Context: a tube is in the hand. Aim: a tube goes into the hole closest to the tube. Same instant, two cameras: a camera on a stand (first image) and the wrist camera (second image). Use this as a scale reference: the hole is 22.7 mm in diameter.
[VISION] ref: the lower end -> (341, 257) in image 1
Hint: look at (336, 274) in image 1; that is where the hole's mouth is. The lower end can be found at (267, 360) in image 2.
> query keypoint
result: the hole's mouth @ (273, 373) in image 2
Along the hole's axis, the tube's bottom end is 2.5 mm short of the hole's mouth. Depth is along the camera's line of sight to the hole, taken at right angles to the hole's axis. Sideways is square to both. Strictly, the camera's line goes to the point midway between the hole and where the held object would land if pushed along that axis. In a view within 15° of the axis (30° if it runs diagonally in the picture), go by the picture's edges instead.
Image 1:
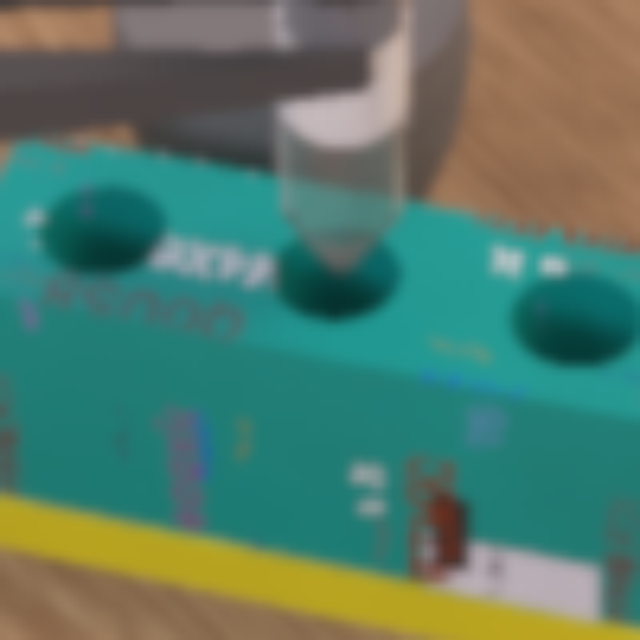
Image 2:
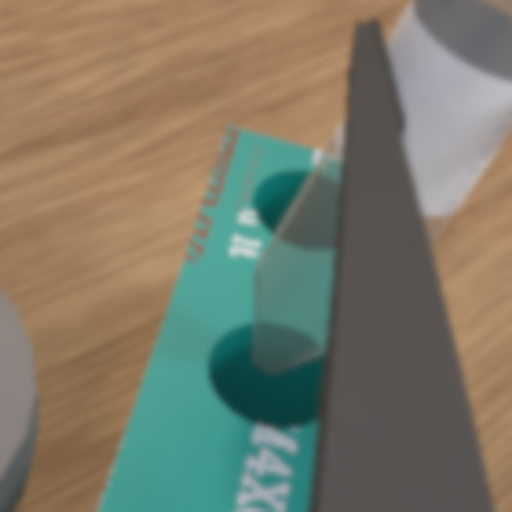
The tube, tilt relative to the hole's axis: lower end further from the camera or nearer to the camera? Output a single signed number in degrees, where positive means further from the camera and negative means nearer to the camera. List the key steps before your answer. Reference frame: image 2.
Lower end at (267, 360)
50 mm back along its center line: (410, 148)
If it were straight, that would be at (351, 145)
The difference has a component of 22.0 px further from the camera
At about 4.48 px/mm, that's 22.0 / 4.48 = 4.9 mm
Its rear end leans asin(4.9 / 50) = 6° that way, so its lower end points nearer to the camera
=> -6
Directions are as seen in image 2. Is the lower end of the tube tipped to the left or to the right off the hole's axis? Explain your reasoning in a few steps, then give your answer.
Lower end at (267, 360)
50 mm back along its center line: (410, 148)
If it were straight, that would be at (351, 145)
The difference has a component of 56.9 px to the right
At about 7.19 px/mm, that's 56.9 / 7.19 = 7.9 mm
Its rear end leans asin(7.9 / 50) = 9° that way, so its lower end points to the left
=> Left
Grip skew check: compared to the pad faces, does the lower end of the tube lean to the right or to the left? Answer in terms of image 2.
Left
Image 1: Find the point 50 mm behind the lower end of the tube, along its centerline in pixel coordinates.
(342, 84)
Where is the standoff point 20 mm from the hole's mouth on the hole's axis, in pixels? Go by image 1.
(333, 191)
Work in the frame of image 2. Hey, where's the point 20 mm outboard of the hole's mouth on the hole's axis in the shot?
(304, 301)
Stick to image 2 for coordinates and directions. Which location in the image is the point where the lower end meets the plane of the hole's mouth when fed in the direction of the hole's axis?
(264, 369)
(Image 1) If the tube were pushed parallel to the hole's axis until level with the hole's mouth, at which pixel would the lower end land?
(341, 267)
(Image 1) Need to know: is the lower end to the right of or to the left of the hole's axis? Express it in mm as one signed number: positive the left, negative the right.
-1.0
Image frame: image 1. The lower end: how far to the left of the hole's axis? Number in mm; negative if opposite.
-1.0
